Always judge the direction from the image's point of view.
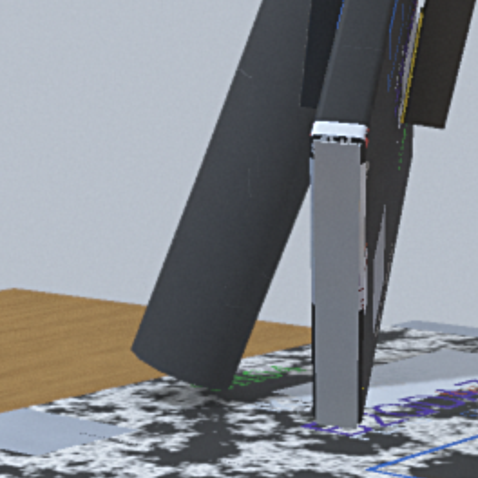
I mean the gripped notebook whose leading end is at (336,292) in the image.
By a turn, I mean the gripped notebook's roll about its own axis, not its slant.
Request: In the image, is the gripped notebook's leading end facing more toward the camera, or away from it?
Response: Toward
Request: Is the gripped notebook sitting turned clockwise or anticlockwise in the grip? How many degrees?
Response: Anticlockwise, 7°
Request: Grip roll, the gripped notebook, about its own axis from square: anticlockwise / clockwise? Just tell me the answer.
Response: Anticlockwise
